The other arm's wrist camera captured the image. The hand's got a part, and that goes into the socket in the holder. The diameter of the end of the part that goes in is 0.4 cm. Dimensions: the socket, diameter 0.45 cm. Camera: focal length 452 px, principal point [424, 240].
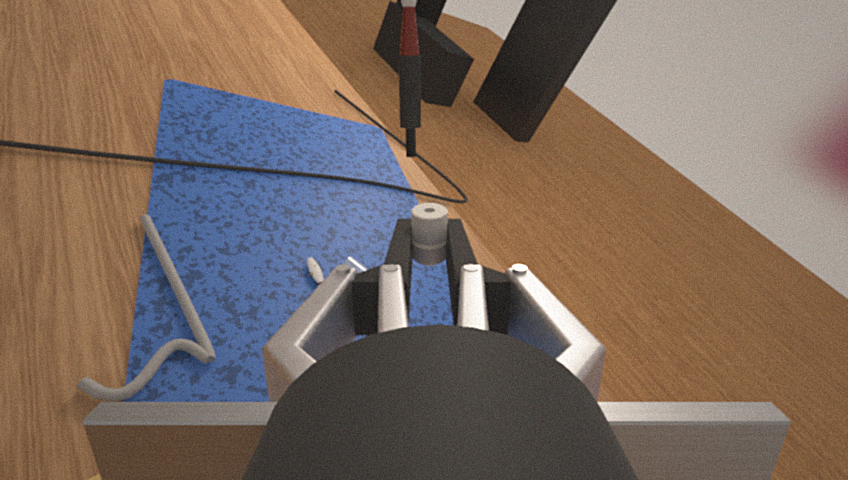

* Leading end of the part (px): [410, 156]
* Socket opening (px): [429, 210]
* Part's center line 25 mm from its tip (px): [410, 89]
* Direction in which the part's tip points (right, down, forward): [0.00, 0.92, 0.38]
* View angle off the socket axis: 64°
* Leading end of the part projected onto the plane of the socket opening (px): [411, 207]

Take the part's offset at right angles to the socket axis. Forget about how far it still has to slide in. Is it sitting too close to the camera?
No

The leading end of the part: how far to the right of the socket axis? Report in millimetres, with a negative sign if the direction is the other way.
-7.4

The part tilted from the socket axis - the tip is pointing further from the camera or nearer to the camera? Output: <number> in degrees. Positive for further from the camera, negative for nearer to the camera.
-8

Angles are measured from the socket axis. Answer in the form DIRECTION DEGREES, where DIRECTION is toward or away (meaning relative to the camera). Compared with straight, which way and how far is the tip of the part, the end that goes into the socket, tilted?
toward 8

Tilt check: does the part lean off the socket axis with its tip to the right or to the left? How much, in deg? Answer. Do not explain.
0°
